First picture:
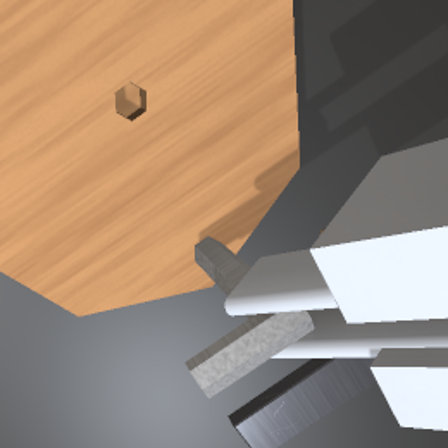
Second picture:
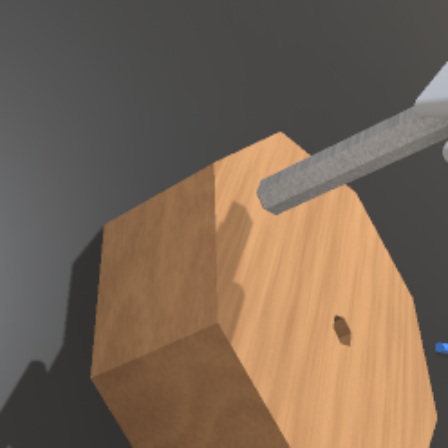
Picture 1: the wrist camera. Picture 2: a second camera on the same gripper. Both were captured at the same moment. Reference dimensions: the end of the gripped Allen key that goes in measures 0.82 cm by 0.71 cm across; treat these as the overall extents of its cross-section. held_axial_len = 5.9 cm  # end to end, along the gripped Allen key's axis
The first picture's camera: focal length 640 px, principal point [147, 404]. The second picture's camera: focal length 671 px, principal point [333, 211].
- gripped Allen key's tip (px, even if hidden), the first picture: [207, 251]
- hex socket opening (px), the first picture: [131, 101]
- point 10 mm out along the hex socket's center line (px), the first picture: [137, 105]
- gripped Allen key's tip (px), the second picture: [266, 198]
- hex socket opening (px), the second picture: [342, 330]
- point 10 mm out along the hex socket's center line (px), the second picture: [377, 316]
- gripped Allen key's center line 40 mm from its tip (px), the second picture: [432, 121]
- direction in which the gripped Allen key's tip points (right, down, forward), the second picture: [-0.83, 0.36, 0.41]
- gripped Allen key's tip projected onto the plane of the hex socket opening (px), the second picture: [244, 210]
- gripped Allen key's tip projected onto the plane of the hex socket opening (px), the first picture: [202, 245]
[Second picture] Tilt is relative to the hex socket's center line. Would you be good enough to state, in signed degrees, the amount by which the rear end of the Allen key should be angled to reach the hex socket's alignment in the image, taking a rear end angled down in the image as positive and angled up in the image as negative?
-2°
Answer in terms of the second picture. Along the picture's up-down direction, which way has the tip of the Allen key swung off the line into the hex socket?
Upward
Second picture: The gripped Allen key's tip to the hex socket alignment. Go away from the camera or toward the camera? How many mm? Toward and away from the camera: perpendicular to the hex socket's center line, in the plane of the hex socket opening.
away, 19.5 mm
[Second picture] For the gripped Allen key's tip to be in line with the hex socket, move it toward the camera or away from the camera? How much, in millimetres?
away, 19.5 mm
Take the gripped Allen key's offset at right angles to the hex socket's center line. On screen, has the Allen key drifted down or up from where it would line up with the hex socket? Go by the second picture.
Up
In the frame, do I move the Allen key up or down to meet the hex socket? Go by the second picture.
down
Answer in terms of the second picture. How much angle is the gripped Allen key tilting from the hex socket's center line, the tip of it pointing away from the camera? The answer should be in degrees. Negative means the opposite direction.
0
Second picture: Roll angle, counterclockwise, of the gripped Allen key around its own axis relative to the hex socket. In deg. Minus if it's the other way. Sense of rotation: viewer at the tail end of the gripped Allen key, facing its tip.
0
